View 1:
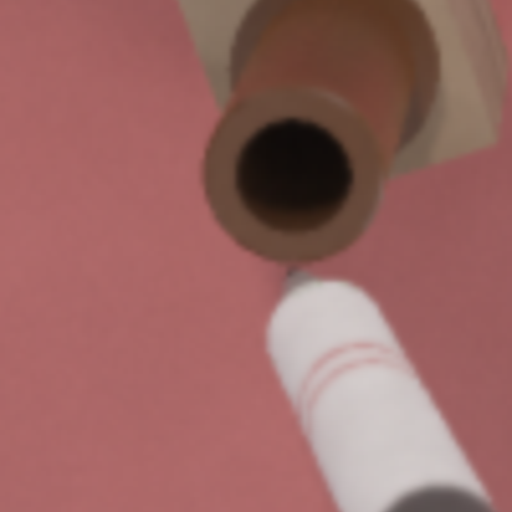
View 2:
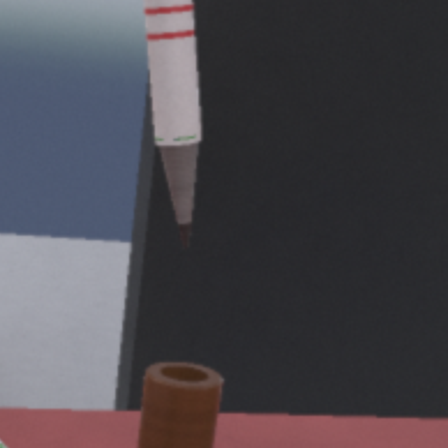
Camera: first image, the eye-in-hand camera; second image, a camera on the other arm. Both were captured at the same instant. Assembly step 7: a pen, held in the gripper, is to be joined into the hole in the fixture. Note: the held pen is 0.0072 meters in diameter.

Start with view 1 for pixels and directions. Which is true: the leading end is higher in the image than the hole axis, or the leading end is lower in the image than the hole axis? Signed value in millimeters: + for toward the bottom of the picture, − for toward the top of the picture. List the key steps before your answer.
Leading end at (292, 272), hole at (293, 175)
Gap along the axis ≈ 21.0 mm
Pushed straight in, it lands at (316, 202)
Its miss has a component of 26.8 px toward the bottom of the picture
Scale that way ≈ 13.74 px/mm
Offset = 26.8 / 13.74 = 2.0 mm
So: 2.0
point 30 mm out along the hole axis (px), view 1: (255, 276)
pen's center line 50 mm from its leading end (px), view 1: (405, 491)
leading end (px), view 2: (186, 247)
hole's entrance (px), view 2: (184, 373)
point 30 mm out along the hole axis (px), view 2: (206, 194)
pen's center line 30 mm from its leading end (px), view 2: (171, 54)
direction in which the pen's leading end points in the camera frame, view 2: [0.08, 0.92, 0.38]
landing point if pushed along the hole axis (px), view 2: (171, 369)
